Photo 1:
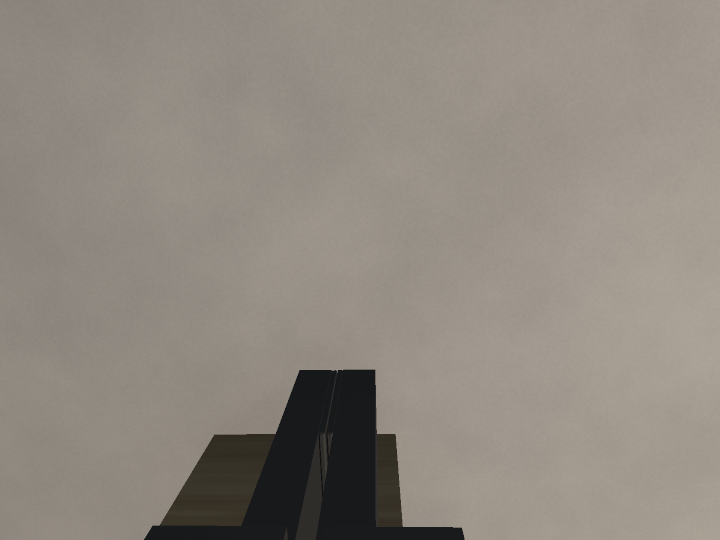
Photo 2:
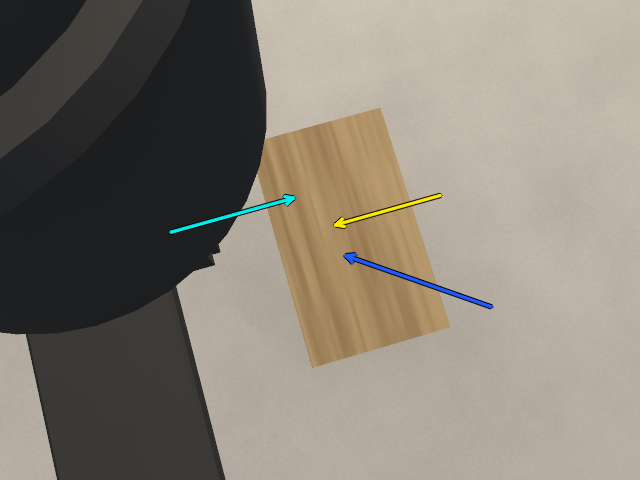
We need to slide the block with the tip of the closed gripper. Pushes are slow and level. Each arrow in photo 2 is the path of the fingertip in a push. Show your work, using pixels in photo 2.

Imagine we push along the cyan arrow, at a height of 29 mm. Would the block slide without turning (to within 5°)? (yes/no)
Center of mass: (344, 246)
Path: (171, 232) to (293, 198)
Looking along the push, its line passes 15 mm left of the center of mass.
Pushing on the left turns it clockwise.
Answer: no
